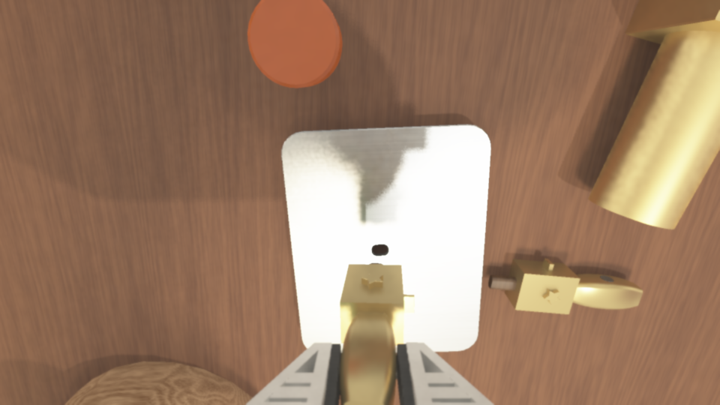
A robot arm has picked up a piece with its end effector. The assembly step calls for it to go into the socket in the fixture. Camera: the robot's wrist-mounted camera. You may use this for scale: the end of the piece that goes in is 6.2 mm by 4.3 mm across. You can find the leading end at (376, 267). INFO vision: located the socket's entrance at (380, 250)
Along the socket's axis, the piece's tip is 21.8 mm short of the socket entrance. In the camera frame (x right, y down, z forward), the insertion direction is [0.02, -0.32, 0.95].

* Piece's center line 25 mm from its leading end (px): (373, 305)
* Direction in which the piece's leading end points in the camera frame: [0.08, -0.29, 0.95]
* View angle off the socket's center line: 26 deg
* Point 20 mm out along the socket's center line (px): (382, 273)
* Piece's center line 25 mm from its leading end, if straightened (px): (378, 307)
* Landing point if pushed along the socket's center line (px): (374, 242)
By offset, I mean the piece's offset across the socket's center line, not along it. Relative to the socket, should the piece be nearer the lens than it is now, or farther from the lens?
Farther
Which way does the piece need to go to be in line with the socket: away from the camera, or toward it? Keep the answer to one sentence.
It needs to go away from the camera.
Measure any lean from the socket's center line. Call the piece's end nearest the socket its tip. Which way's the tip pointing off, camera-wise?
Away from the camera.
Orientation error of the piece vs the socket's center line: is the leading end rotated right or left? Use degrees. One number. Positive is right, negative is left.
+3
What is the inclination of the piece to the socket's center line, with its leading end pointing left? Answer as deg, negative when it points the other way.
-3
